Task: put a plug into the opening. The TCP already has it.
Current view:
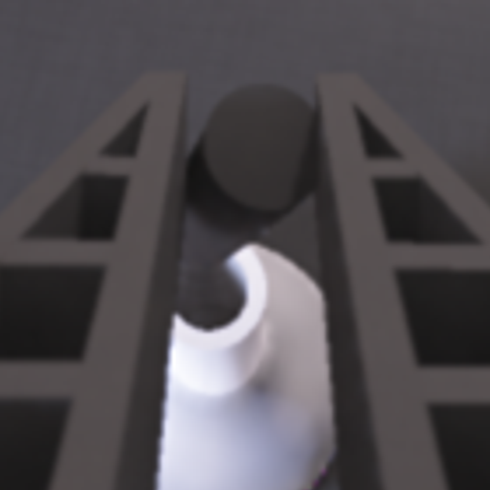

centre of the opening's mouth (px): [209, 289]
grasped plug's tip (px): [201, 228]
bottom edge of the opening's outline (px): [208, 331]
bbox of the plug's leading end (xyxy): [162, 188, 240, 269]
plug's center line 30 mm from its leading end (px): [252, 163]
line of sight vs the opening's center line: 13°
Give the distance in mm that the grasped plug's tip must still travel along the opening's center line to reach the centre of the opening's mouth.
Can't tell exactly when looking along the axis: probably 22 to 41 mm. A side view would help.
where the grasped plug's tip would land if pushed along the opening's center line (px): [209, 289]
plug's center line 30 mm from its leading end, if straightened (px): [192, 143]
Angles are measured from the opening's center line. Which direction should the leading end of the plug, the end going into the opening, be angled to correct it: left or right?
right
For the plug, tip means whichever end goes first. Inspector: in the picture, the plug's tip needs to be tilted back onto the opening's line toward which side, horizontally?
Right
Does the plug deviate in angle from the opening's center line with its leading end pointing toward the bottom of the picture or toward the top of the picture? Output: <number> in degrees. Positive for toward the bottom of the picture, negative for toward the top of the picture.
-3
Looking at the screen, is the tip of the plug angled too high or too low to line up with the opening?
Too high
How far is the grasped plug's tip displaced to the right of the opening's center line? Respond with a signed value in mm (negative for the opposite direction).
0.0
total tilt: 13°
